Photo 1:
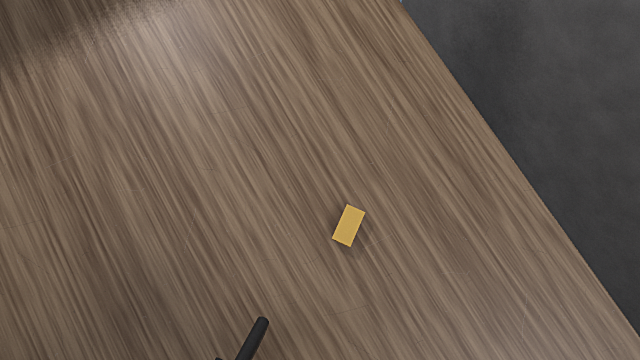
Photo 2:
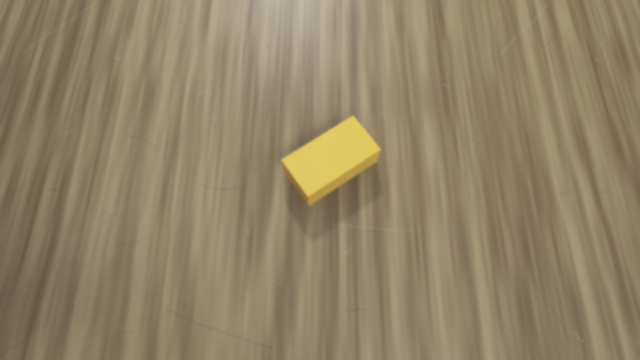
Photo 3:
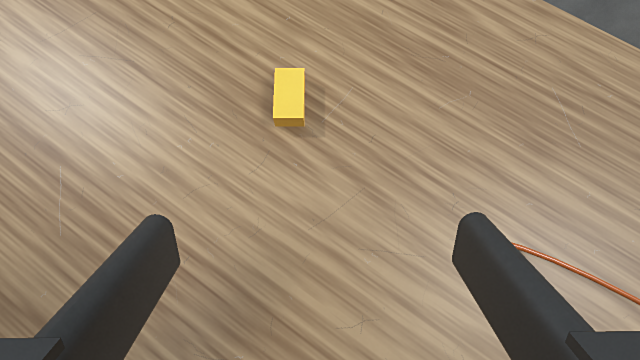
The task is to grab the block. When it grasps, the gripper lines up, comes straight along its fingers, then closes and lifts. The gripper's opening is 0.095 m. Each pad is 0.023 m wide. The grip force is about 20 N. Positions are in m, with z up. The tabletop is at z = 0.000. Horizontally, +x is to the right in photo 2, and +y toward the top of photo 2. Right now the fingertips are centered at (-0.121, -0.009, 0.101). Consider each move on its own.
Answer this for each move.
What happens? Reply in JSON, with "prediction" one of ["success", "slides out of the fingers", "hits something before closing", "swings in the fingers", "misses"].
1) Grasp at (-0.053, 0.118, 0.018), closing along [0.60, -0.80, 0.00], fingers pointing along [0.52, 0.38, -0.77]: {"prediction": "hits something before closing"}
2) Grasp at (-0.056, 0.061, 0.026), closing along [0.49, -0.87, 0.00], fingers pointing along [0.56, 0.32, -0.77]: {"prediction": "misses"}
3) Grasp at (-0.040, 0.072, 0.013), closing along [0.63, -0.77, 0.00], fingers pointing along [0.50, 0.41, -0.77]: {"prediction": "success"}
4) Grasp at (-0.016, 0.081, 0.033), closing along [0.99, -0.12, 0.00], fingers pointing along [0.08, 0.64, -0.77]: {"prediction": "misses"}
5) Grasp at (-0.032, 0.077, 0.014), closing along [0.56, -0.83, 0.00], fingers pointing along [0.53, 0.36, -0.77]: {"prediction": "success"}
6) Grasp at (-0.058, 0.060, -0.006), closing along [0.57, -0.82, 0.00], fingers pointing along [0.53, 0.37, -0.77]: {"prediction": "hits something before closing"}
